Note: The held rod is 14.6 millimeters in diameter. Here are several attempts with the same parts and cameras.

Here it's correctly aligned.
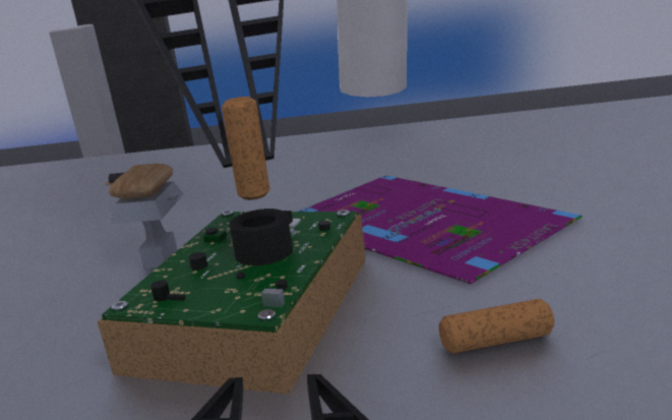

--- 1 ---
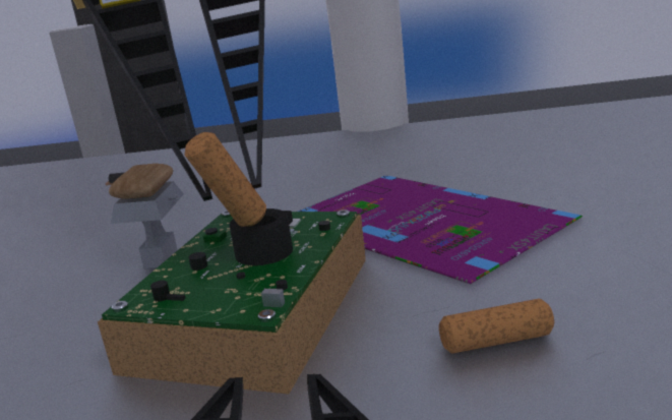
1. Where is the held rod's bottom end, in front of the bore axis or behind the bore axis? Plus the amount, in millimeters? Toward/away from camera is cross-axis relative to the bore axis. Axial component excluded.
in front, 10.6 mm
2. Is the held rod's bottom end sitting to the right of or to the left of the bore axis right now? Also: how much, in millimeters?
left, 1.6 mm
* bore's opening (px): [258, 219]
